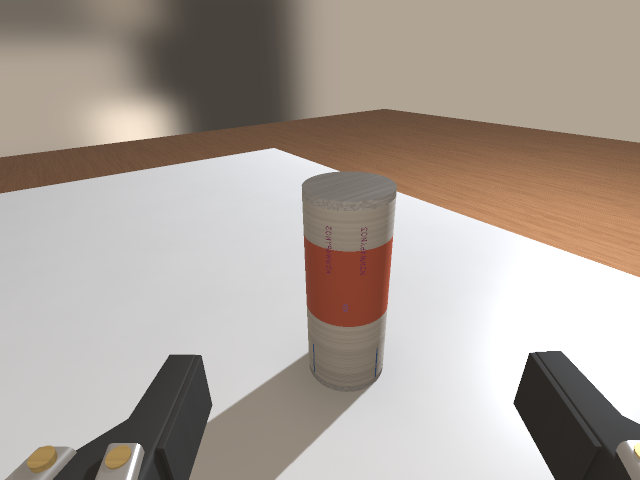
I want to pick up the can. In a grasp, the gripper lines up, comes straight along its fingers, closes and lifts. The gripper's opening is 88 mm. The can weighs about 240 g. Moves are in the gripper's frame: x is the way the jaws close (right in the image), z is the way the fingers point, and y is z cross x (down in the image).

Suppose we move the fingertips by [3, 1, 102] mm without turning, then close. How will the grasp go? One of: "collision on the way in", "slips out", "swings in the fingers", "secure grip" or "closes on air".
slips out

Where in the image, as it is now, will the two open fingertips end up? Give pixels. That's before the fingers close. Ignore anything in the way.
[266, 230] and [432, 227]

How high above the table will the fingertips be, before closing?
116 mm

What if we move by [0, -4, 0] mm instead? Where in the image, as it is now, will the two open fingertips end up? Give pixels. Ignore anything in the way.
[205, 368] and [523, 366]

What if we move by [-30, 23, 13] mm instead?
[142, 399] and [398, 397]

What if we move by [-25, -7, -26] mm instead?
[50, 452] and [465, 451]
